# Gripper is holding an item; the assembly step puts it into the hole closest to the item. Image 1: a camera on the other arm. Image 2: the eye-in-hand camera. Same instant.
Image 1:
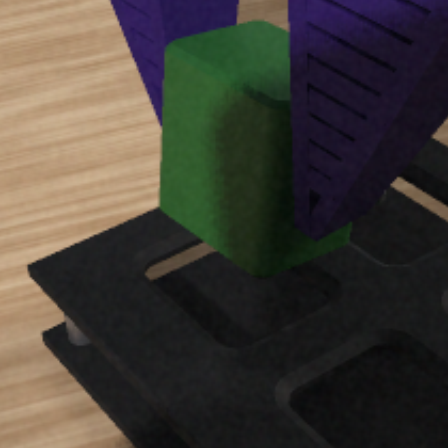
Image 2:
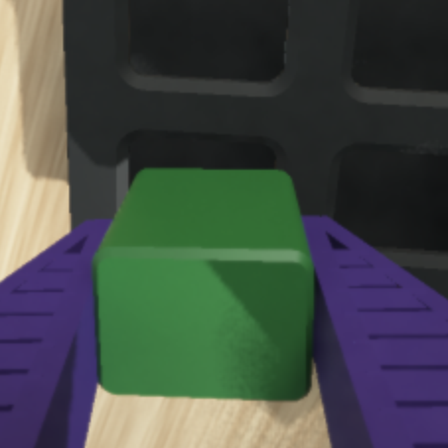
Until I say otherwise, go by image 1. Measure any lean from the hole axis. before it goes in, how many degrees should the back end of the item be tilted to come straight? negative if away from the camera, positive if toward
+5°
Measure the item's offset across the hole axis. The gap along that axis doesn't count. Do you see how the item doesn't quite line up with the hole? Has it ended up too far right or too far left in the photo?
It's ended up too far right.
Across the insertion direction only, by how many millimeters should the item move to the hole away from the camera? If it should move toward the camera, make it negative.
+1.6 mm
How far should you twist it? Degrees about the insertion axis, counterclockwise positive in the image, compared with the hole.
-3
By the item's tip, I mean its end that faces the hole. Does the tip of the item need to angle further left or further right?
Further right
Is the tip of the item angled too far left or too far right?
Too far left
